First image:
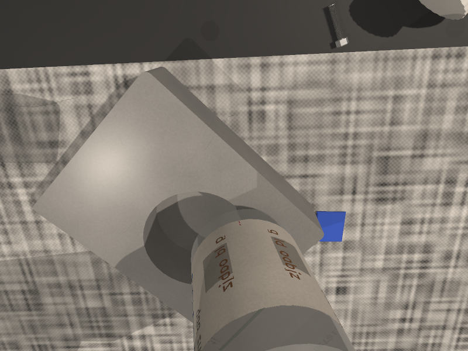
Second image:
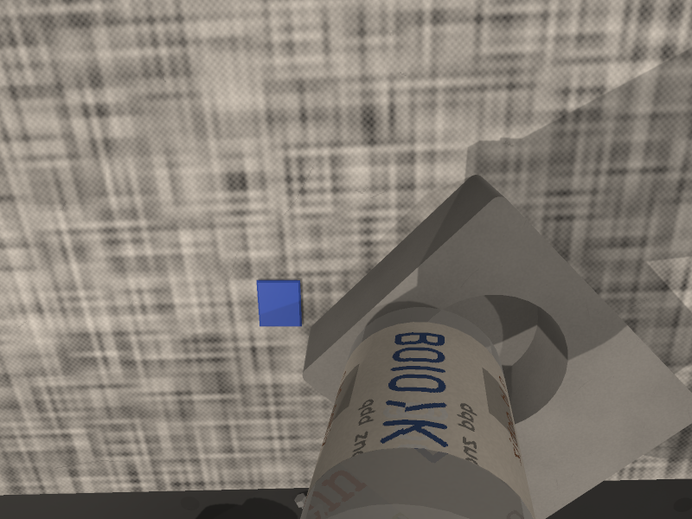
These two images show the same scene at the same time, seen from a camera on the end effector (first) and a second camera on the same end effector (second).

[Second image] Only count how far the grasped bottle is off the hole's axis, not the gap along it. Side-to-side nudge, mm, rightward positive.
18.7 mm

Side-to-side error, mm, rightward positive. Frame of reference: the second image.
-18.7 mm

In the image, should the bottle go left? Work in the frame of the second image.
No

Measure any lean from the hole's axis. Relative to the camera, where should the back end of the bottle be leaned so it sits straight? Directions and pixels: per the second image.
Away from the camera

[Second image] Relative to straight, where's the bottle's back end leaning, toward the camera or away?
It's leaning toward the camera.

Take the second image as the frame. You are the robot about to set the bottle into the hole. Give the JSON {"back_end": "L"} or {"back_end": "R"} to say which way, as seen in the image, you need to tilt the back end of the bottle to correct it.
{"back_end": "R"}

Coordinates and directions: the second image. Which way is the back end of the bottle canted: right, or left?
It's canted left.

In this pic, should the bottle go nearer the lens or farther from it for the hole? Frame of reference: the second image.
Farther

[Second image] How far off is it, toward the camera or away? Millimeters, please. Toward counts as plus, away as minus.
+8.9 mm

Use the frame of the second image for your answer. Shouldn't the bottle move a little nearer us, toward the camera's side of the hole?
No
